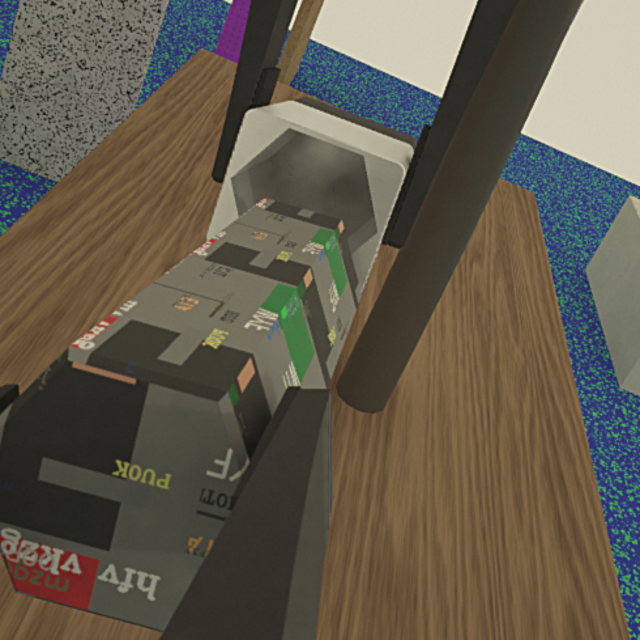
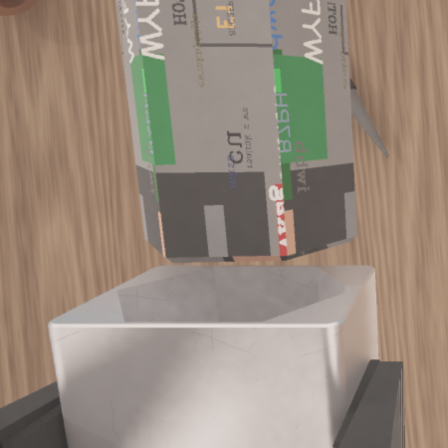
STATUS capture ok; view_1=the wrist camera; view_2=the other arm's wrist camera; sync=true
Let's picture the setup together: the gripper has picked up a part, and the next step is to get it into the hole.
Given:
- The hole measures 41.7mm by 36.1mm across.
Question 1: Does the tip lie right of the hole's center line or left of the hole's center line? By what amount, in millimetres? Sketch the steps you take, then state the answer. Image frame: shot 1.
Tip at (287, 272), hole at (304, 205)
Gap along the axis ≈ 4.8 mm
Pushed straight in, it lands at (290, 268)
Its miss has a component of 15.9 px left
Scale that way ≈ 3.71 px/mm
Offset = 15.9 / 3.71 = 4.3 mm
Final answer: left, 4.3 mm

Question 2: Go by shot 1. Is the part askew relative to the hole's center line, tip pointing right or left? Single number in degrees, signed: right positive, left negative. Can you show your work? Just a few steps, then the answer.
Tip at (287, 272)
50 mm back along its center line: (245, 327)
If it were straight, that would be at (245, 325)
The difference has a component of 0.3 px right
At about 4.71 px/mm, that's 0.3 / 4.71 = 0.1 mm
Its back end leans asin(0.1 / 50) = 0° that way
Final answer: 0

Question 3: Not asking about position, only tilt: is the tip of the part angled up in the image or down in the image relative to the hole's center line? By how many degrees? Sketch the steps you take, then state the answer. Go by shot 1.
Tip at (287, 272)
50 mm back along its center line: (245, 327)
If it were straight, that would be at (245, 325)
The difference has a component of 1.5 px down in the image
At about 4.57 px/mm, that's 1.5 / 4.57 = 0.3 mm
Its back end leans asin(0.3 / 50) = 0° that way
Final answer: 0°

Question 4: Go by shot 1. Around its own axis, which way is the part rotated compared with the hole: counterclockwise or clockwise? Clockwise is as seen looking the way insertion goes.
counterclockwise

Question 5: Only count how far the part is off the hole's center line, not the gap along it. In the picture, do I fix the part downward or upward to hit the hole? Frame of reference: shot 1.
Fix it upward in the picture.

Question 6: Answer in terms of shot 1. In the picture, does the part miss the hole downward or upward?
It misses downward in the picture.
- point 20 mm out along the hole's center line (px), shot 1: (291, 218)
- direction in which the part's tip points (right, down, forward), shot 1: [0.02, -0.21, 0.98]
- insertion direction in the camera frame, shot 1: [0.02, -0.20, 0.98]
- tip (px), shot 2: (252, 243)
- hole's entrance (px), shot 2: (234, 290)
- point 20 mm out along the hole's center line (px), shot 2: (224, 176)
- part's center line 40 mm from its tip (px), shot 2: (234, 32)
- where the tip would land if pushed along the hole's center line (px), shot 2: (254, 267)

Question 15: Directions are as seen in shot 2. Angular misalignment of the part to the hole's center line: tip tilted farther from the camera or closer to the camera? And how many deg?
0°

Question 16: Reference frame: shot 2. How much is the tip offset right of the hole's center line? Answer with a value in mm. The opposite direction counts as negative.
3.9

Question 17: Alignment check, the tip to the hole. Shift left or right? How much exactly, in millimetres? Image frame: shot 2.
left, 3.9 mm
